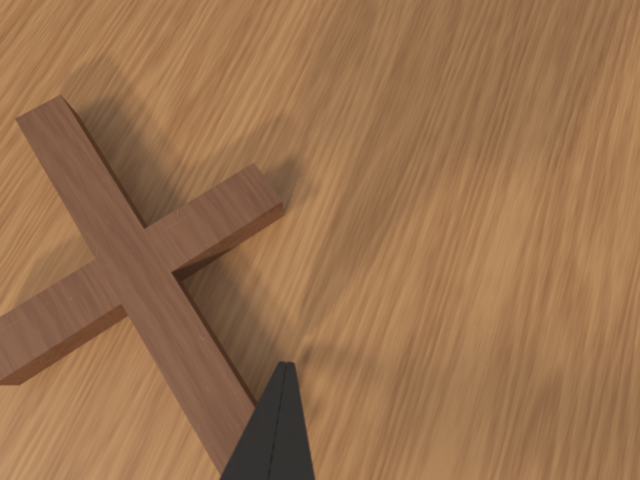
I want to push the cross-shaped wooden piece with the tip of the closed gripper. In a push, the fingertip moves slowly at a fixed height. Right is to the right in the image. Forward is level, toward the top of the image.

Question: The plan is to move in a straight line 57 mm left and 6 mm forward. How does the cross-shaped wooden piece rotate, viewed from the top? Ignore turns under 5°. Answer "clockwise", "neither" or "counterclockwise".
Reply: clockwise
